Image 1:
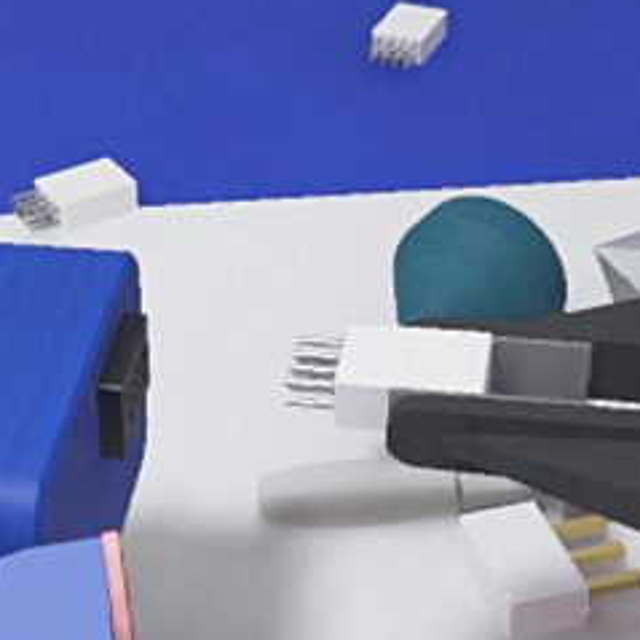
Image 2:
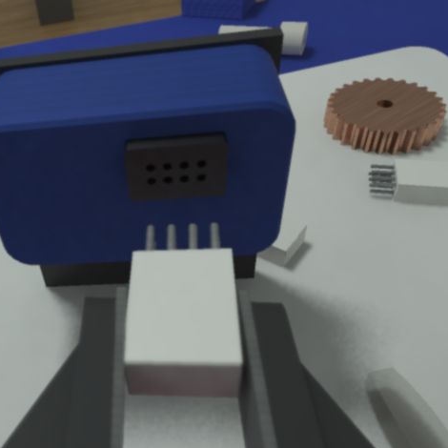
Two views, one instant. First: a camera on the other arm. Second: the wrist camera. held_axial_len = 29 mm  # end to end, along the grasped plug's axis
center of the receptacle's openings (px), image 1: [136, 385]
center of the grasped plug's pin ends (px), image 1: [291, 370]
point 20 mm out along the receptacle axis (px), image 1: [265, 395]
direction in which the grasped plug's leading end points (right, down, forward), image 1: [-0.96, -0.06, 0.25]
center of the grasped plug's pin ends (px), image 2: [182, 235]
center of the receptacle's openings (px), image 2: [176, 173]
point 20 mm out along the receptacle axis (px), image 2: [181, 239]
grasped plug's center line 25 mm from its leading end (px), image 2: [182, 355]
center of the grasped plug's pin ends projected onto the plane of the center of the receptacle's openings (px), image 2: [175, 153]
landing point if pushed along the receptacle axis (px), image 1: [135, 358]
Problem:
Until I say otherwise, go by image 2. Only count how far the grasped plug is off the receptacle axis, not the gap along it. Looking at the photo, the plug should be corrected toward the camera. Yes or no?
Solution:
No
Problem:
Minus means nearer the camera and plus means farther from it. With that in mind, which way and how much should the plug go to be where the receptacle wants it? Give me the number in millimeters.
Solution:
+5.0 mm
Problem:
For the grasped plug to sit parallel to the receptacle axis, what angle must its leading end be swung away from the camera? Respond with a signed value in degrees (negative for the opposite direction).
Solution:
-3
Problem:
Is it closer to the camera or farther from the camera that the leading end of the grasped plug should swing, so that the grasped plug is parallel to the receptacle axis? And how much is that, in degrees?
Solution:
closer, 3°
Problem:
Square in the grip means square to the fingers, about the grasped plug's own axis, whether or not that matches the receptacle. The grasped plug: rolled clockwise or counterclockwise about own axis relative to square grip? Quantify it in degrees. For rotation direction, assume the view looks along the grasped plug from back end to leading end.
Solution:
counterclockwise, 7°
